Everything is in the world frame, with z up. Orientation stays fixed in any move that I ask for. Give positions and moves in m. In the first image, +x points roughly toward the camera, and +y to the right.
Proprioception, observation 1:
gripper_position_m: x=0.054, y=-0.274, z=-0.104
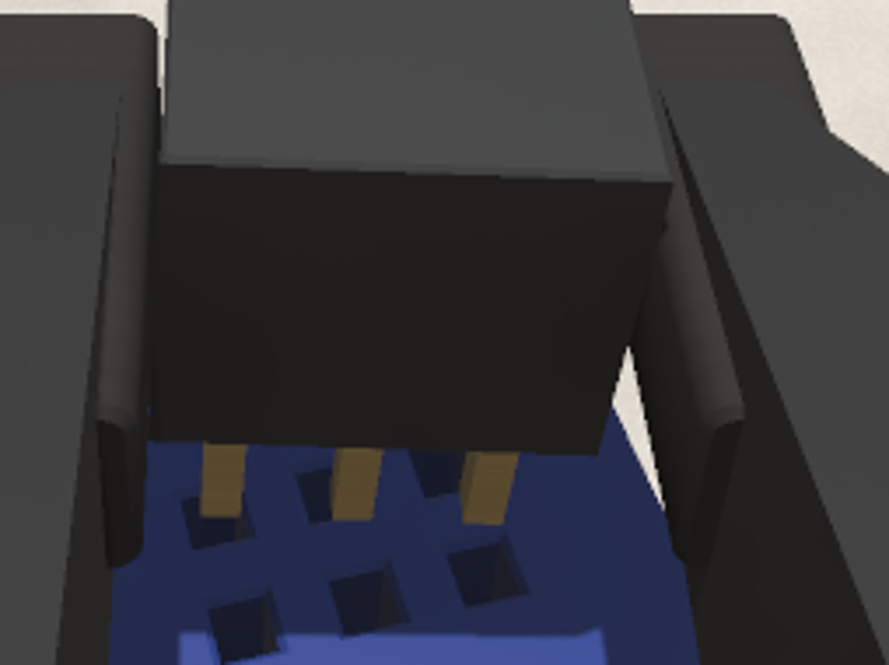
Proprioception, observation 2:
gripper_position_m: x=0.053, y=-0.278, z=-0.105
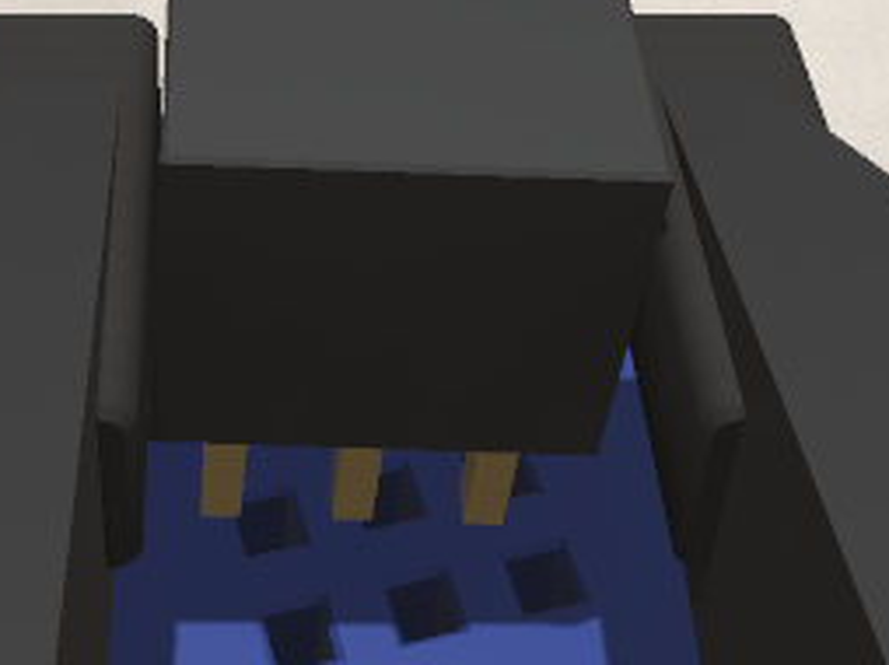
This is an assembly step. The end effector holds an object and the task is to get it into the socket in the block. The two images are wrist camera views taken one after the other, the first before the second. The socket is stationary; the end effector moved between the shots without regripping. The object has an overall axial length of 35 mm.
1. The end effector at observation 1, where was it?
x=0.054, y=-0.274, z=-0.104
